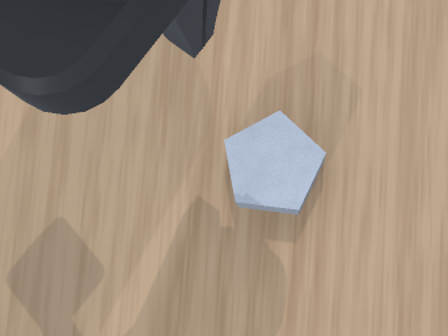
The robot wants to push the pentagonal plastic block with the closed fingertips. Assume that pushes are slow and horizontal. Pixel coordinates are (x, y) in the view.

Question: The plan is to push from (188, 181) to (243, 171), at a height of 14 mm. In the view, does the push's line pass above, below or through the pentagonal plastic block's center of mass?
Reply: Through it

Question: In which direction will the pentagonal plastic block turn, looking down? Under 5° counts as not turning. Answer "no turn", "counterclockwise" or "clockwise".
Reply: no turn
